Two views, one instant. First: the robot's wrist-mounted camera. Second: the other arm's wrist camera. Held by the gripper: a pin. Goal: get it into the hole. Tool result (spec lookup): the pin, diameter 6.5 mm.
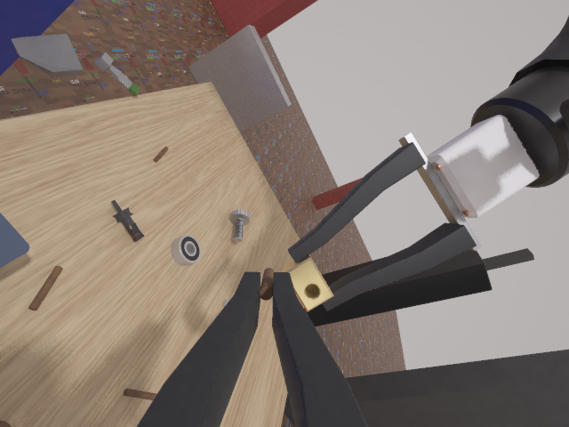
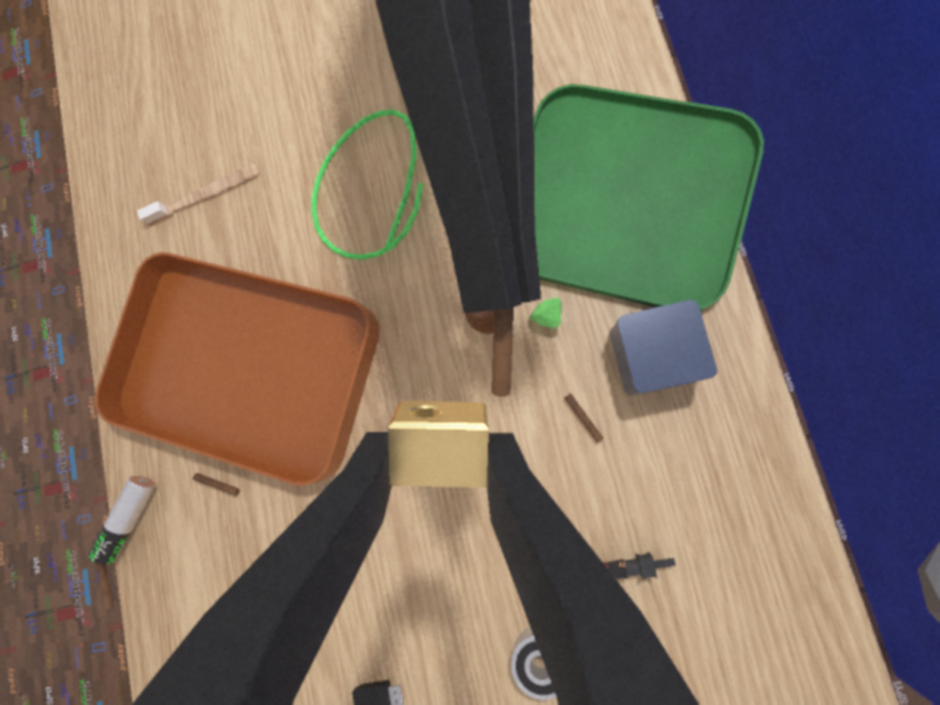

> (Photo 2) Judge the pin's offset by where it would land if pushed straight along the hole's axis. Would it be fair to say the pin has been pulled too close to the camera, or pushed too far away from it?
pushed
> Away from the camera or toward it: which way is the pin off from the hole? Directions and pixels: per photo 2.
away
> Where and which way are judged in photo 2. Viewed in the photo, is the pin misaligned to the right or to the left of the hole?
Right
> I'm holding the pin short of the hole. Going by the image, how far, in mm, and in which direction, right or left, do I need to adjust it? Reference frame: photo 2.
24.0 mm, left
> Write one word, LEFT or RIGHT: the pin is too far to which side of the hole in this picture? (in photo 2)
RIGHT
